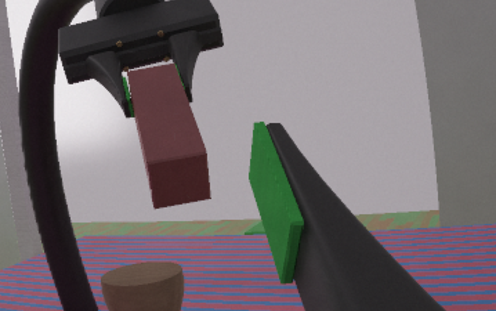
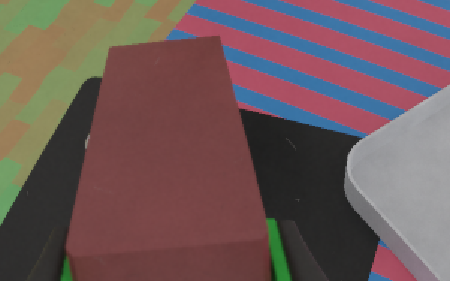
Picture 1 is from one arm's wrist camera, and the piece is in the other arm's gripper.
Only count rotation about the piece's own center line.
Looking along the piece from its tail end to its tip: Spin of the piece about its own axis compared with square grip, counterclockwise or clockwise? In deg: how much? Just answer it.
counterclockwise, 4°
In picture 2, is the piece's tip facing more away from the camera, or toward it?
away
